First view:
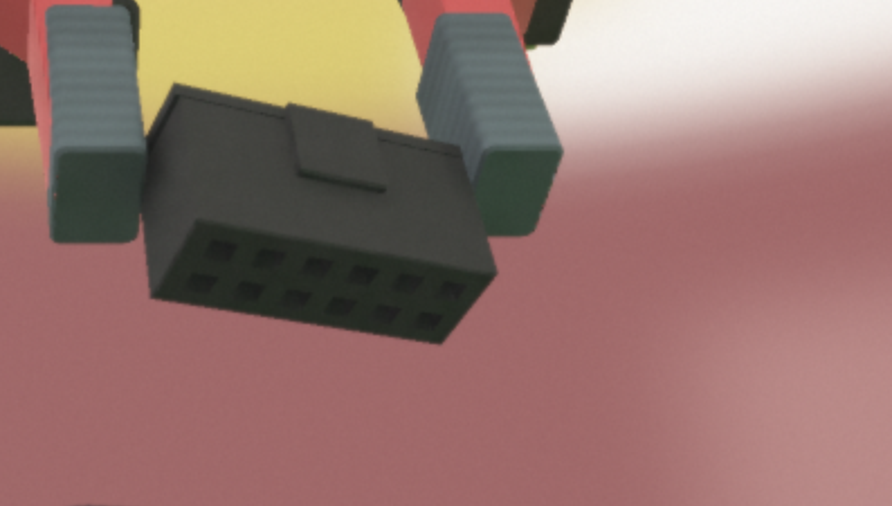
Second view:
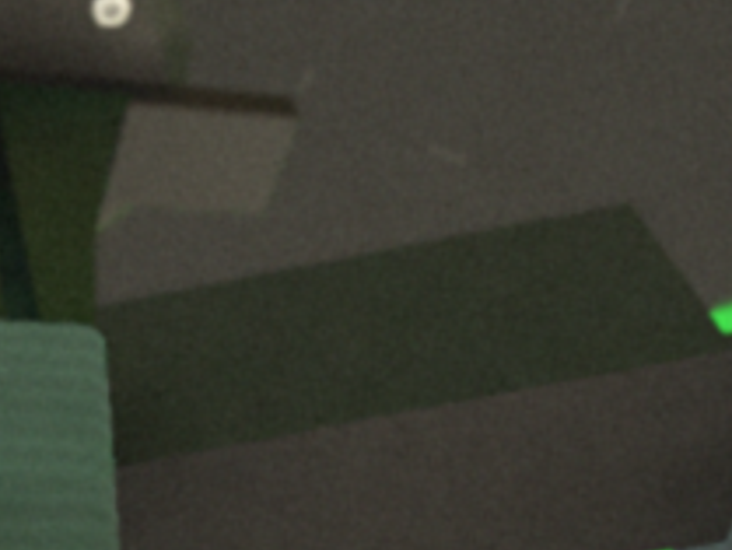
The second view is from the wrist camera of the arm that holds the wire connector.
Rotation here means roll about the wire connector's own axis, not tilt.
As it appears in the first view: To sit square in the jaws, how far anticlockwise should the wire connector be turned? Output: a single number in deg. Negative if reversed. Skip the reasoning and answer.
16
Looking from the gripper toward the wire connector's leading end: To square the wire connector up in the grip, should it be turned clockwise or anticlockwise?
clockwise
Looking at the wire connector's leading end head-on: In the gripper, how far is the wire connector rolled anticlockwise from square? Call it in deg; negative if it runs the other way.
-16
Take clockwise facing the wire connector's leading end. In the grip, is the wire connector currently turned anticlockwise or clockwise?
clockwise
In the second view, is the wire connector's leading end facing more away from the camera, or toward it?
away
